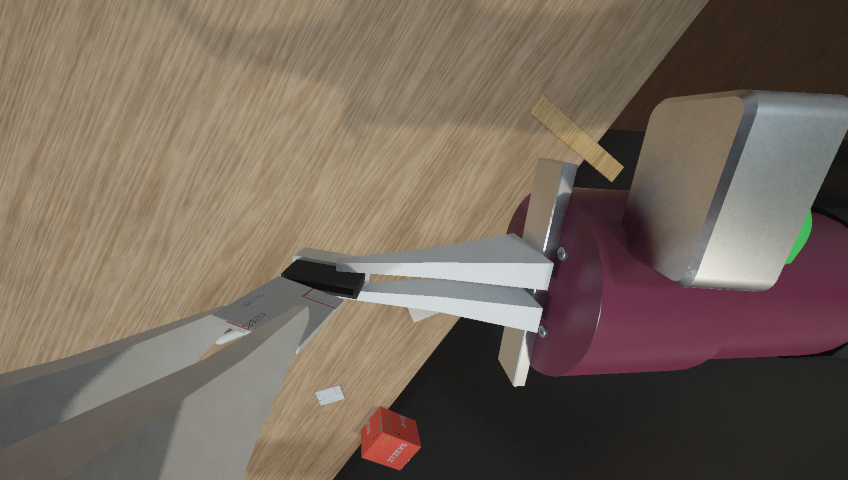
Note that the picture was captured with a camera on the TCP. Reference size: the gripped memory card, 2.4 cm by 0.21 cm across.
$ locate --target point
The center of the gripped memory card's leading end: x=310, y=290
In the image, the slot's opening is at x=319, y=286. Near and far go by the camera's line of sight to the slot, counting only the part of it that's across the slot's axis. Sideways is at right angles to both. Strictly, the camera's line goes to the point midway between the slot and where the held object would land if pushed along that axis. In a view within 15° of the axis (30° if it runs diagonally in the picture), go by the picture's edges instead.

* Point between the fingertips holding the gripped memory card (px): x=267, y=311
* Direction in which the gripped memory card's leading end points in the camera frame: [0.13, -0.24, 0.96]
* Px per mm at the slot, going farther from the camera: 2.5
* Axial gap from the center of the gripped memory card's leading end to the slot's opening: 3.1 mm
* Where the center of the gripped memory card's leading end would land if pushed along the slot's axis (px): x=313, y=286
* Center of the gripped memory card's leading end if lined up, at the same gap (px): x=316, y=290
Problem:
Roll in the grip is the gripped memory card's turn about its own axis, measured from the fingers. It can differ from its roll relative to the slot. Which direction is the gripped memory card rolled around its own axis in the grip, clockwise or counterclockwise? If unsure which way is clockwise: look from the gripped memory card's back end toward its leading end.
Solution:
Clockwise
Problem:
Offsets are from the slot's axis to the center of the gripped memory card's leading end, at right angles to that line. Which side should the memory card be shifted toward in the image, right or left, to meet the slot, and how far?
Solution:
Right, 1.6 mm
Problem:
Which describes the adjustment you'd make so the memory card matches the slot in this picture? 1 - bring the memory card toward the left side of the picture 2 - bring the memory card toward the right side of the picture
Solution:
2
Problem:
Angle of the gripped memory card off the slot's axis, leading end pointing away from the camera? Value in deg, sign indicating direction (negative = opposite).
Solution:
1
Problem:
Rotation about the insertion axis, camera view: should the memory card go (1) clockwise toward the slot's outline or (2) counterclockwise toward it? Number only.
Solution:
2
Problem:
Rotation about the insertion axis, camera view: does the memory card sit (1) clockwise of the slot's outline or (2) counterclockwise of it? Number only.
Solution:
1
